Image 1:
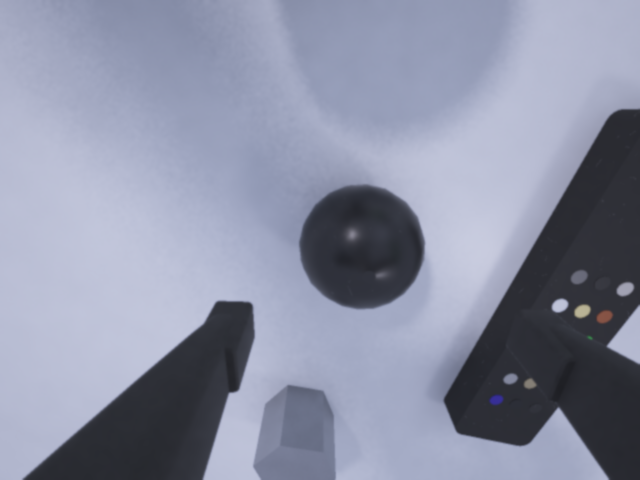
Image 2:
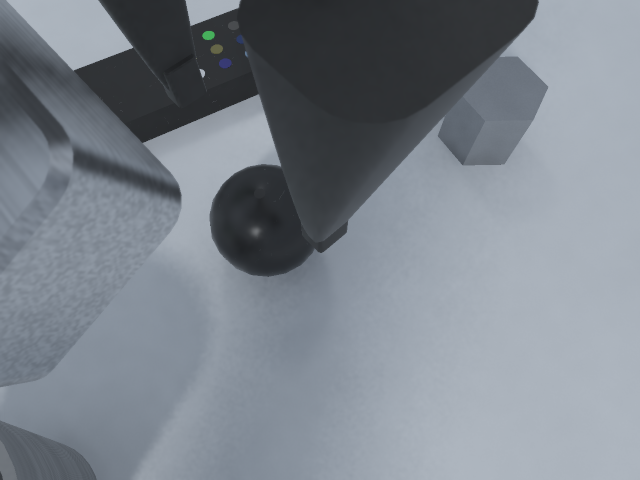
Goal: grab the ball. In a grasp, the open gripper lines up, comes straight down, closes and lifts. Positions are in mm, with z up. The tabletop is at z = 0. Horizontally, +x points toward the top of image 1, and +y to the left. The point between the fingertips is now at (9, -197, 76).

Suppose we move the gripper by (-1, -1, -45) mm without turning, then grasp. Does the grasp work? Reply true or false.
true
